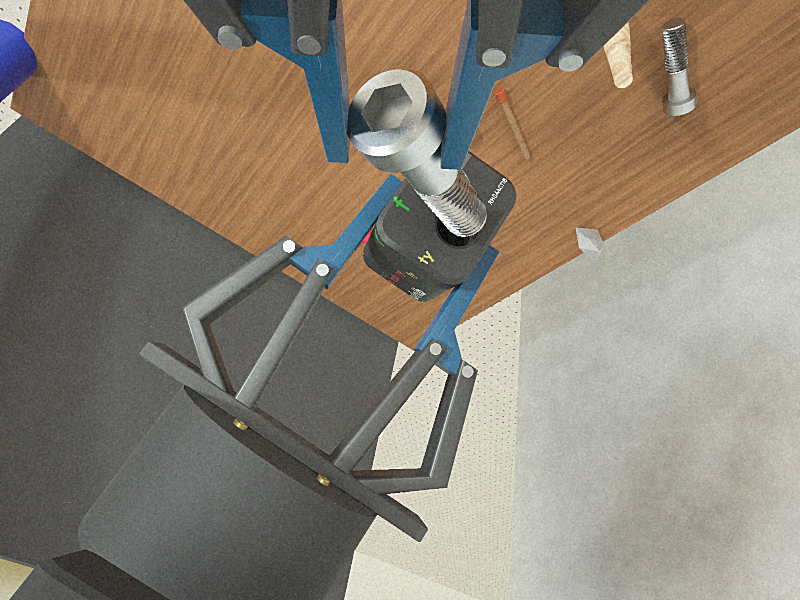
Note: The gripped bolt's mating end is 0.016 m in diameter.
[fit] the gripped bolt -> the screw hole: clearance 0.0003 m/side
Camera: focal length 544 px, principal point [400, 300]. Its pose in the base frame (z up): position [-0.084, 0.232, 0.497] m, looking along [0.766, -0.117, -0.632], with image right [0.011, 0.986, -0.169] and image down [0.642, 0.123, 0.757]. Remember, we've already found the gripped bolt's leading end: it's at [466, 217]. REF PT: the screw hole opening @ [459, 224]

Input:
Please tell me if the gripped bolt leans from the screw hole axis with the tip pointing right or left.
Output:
Right
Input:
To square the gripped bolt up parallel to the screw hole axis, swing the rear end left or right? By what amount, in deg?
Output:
33° right
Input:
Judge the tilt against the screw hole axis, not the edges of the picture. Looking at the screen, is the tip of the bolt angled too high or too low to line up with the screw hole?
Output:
Too low
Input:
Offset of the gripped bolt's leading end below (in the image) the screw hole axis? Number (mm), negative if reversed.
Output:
0
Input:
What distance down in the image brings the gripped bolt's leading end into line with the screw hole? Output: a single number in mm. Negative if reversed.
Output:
0
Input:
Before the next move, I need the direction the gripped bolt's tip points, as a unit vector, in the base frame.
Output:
[0.84, 0.31, -0.44]
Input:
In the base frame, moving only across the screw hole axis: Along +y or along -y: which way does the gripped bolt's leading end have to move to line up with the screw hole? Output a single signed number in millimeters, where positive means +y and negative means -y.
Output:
0
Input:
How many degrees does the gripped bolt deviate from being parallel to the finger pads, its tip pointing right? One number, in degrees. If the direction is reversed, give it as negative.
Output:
+25
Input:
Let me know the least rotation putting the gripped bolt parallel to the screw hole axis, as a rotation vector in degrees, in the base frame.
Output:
[-16, 3, -29]
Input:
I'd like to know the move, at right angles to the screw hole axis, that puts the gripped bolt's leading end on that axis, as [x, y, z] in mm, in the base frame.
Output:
[0.0, -0.2, 0.1]
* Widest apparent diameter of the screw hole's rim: 43 px
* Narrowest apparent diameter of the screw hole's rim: 40 px
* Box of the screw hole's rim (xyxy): [438, 203, 479, 245]
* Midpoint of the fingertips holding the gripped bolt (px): [395, 146]
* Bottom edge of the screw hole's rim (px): [459, 245]
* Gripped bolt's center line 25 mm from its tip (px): [445, 188]
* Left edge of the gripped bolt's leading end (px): [447, 221]
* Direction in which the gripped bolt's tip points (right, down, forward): [0.39, 0.25, 0.89]
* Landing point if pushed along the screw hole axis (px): [459, 224]
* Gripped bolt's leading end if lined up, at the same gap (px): [466, 217]
